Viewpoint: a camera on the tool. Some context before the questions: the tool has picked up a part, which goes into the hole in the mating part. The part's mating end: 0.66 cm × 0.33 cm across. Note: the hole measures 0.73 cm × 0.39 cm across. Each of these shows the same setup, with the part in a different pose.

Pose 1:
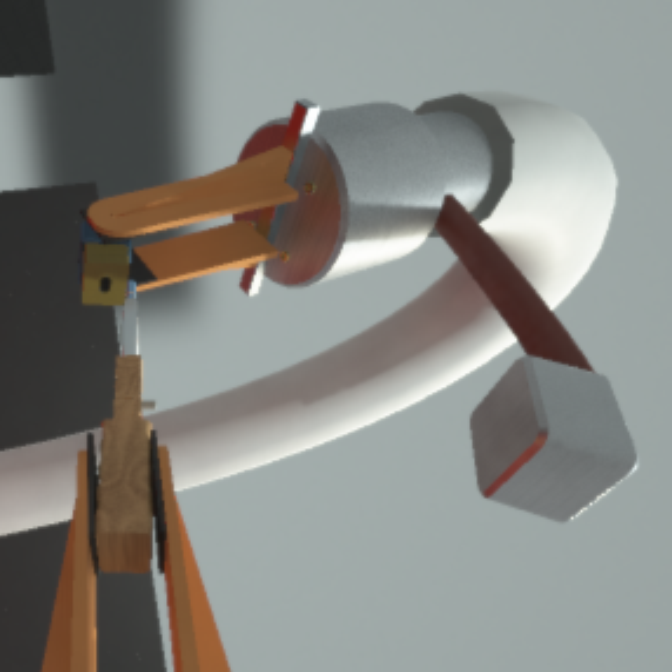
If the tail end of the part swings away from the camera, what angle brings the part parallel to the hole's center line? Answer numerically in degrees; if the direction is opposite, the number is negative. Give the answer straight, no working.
5

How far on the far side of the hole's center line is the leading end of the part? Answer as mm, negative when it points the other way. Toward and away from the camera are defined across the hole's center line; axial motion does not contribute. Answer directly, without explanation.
-2

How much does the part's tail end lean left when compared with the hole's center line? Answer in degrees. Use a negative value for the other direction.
4

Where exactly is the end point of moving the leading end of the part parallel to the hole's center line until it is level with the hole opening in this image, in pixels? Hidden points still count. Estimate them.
x=130, y=278

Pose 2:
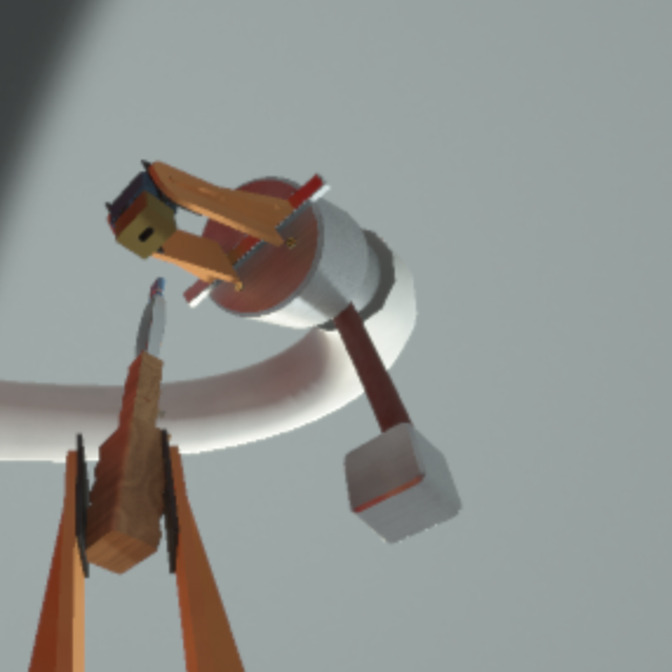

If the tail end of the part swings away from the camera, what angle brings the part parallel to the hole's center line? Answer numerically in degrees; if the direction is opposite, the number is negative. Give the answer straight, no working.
5

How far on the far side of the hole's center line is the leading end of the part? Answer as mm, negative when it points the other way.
1

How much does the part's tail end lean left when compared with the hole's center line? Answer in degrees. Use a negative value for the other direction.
10

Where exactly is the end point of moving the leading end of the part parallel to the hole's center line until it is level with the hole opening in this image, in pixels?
x=151, y=235

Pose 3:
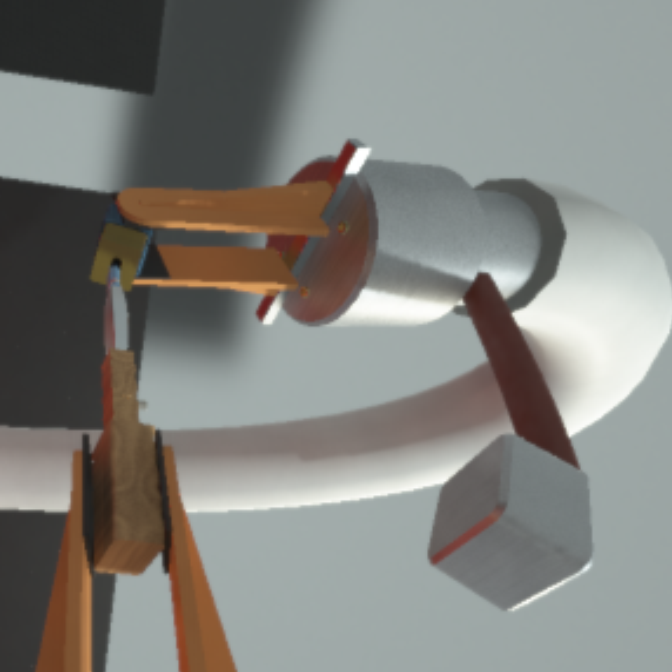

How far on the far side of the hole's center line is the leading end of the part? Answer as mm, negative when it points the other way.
-6

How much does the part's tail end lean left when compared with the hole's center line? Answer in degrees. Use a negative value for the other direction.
-13

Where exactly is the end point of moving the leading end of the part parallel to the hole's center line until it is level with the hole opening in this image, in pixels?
x=119, y=253

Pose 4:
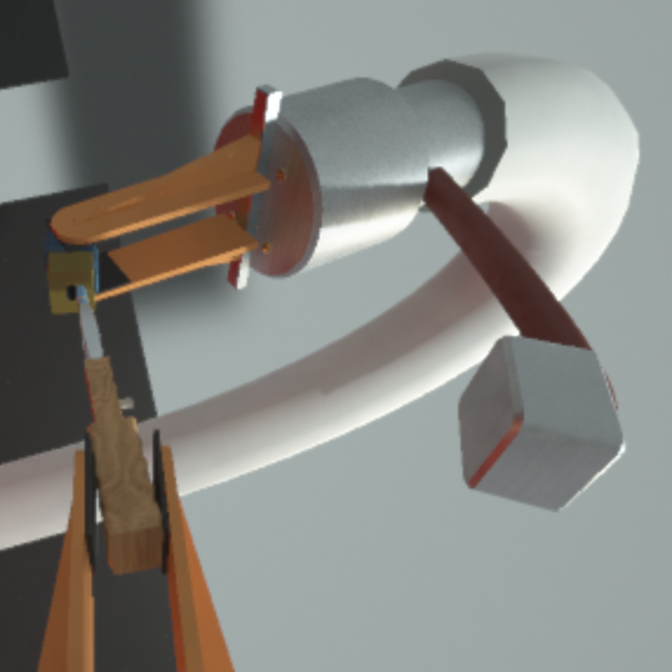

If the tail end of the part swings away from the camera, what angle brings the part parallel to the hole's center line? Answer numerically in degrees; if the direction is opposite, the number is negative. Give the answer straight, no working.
6

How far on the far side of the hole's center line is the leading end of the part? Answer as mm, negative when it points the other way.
-3

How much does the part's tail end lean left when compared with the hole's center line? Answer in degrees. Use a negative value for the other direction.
-7

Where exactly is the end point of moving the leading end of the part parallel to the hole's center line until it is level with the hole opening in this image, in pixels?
x=80, y=286

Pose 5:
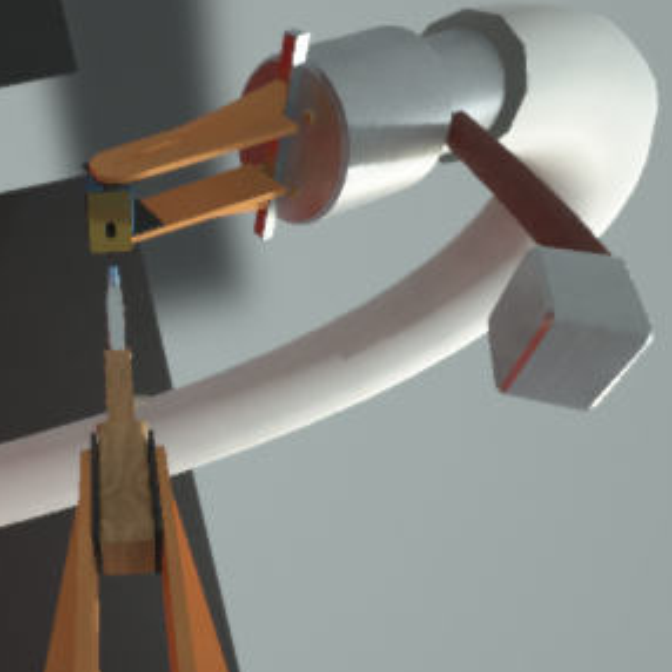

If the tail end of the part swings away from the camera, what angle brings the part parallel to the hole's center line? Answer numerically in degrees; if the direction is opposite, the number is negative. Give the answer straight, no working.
0

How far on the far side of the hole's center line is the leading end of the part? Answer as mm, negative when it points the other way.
0

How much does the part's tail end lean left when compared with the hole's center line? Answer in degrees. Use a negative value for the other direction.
0

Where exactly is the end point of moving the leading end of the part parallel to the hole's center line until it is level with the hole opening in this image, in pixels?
x=110, y=230

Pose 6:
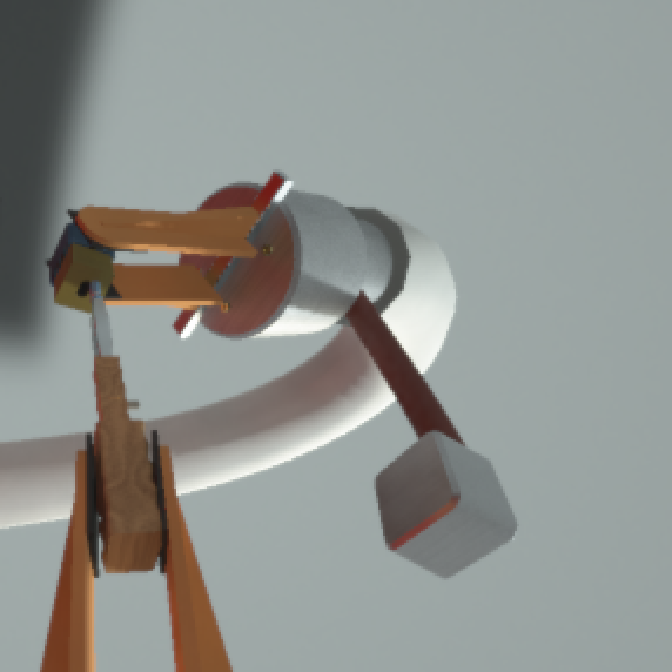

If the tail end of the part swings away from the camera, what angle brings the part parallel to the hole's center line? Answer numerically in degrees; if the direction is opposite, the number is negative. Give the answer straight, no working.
2

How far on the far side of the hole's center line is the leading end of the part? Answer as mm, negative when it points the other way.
-1

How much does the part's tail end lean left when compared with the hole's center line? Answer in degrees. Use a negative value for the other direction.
-1

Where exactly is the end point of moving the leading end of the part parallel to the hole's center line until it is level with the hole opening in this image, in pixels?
x=94, y=286

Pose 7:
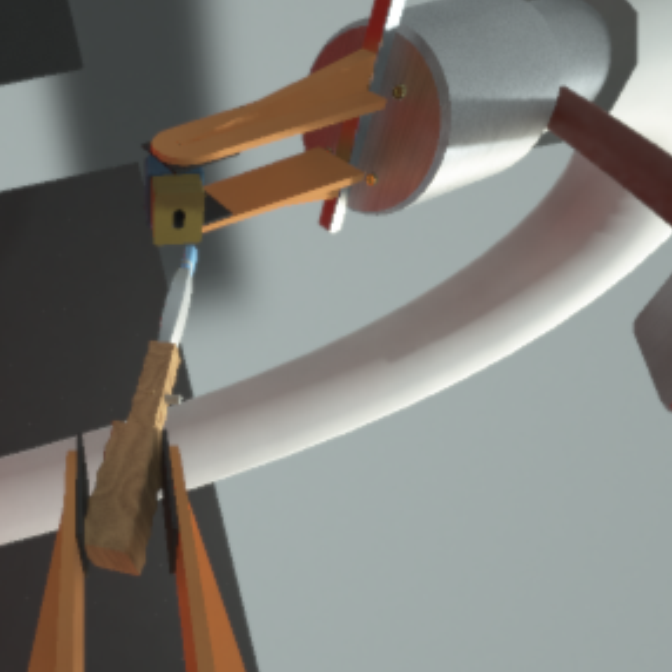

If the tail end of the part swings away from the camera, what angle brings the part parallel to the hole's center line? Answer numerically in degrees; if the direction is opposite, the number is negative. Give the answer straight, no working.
-4

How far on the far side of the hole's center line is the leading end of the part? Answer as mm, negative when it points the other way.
8

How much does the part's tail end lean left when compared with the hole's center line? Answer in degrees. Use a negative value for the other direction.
19

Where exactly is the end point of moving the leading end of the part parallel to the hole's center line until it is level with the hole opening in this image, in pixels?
x=187, y=236

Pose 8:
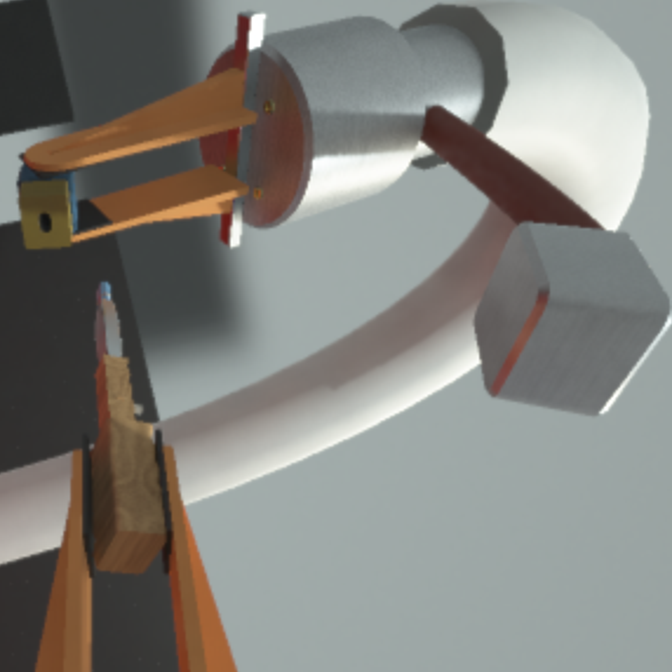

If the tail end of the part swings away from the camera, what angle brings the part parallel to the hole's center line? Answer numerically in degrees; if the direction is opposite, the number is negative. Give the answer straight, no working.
0

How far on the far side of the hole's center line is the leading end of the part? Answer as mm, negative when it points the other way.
21

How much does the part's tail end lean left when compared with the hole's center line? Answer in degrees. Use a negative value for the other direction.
-3

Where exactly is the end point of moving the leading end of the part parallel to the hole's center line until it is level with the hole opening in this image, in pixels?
x=102, y=277
